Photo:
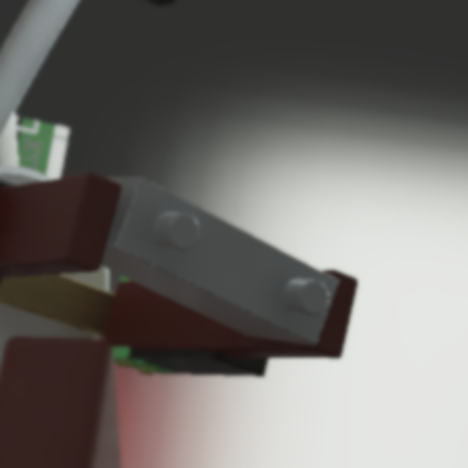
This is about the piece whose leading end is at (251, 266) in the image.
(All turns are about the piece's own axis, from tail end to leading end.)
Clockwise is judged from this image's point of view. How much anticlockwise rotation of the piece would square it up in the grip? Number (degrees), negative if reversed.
4.9

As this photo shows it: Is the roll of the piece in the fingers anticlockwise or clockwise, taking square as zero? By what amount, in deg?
Clockwise, 4.9°
